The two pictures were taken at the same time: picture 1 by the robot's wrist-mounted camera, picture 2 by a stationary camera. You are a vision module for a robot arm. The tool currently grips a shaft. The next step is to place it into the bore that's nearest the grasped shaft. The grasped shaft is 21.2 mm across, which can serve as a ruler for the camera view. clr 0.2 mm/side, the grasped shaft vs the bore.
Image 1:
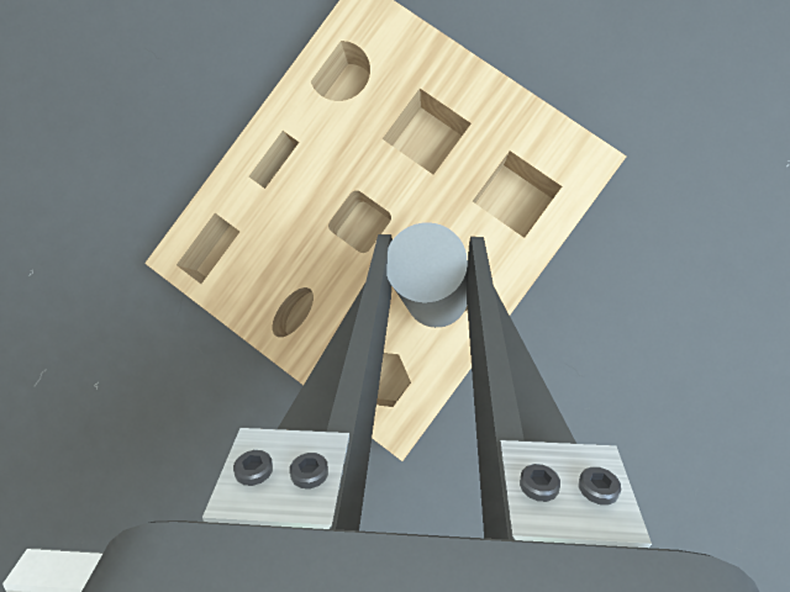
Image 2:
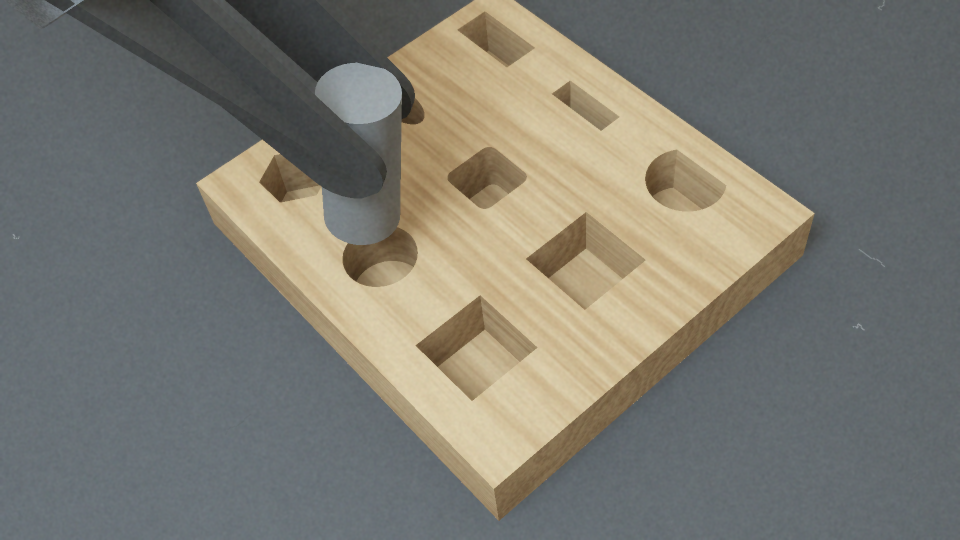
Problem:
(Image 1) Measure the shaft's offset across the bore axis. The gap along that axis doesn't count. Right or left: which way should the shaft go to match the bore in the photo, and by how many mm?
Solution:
Right, 4.5 mm
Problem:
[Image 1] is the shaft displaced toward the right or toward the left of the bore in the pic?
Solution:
toward the left
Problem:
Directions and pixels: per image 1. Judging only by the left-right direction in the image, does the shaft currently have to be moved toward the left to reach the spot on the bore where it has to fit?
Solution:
No
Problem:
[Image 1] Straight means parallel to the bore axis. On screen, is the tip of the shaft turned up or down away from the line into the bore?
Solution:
down
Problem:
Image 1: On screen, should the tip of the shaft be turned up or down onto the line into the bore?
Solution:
up
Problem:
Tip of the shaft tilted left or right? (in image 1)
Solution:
Right
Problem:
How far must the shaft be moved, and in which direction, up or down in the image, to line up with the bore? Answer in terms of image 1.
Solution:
4.6 mm up
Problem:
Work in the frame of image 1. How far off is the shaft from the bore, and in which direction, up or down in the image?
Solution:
4.6 mm down
